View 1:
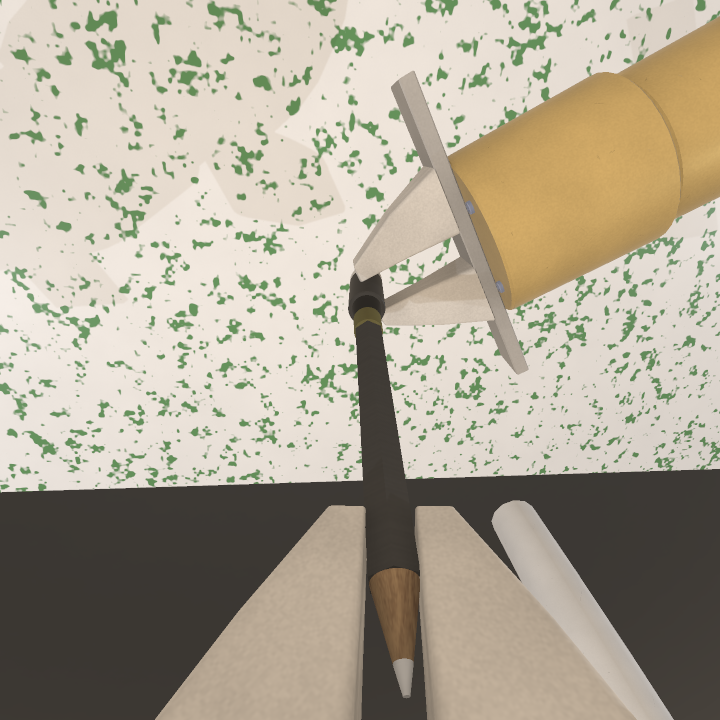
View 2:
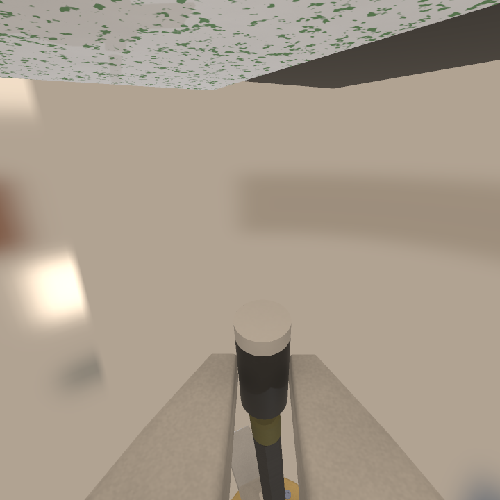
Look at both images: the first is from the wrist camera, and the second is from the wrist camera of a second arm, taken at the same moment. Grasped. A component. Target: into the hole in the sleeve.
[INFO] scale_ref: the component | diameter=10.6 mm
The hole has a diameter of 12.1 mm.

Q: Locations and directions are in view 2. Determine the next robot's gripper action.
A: Swing the component's rear end 3° to the left, pivoting on its leading end. Then slide it straight in.
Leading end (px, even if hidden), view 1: (367, 318)
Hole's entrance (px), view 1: (366, 309)
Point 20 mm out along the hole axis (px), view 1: (367, 330)
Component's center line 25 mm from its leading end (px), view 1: (370, 351)
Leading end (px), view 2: (264, 412)
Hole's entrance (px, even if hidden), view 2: (264, 396)
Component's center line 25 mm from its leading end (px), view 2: (268, 448)
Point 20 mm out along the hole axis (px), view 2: (264, 428)
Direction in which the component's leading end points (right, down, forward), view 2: [-0.09, -0.85, -0.52]
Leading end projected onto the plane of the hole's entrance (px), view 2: (264, 396)
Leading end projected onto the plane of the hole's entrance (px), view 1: (366, 309)
